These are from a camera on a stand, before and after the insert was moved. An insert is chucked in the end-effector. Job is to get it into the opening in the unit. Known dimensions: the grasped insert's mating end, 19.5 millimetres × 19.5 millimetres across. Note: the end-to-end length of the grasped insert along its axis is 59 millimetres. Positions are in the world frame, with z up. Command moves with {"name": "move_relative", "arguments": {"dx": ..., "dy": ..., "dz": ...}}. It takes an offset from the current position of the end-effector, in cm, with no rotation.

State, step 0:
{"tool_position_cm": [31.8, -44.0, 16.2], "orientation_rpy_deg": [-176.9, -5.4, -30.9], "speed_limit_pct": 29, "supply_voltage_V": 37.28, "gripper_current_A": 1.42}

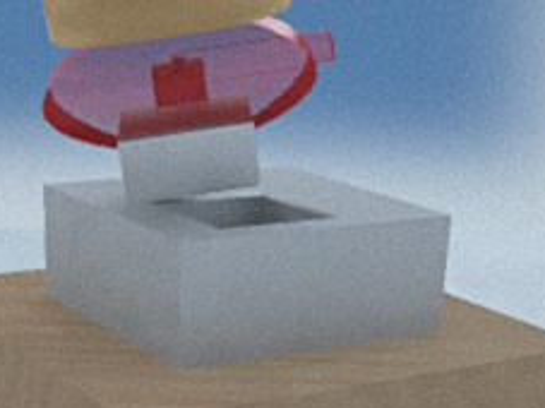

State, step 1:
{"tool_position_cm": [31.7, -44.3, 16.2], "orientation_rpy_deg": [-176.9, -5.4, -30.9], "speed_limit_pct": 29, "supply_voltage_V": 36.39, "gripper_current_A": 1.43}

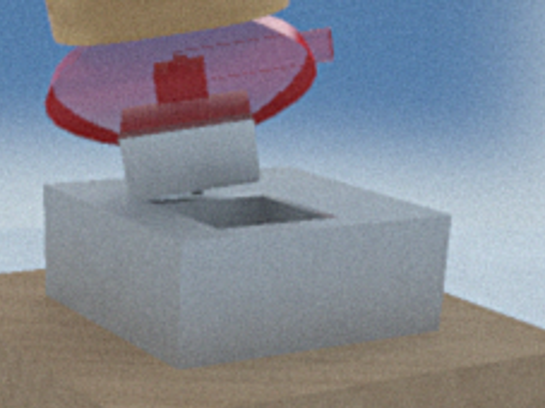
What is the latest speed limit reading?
29%
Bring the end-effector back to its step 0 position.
{"name": "move_relative", "arguments": {"dx": 0.1, "dy": 0.3, "dz": 0.0}}
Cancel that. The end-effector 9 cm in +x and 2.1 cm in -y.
{"name": "move_relative", "arguments": {"dx": 9.0, "dy": -2.1, "dz": 0.0}}
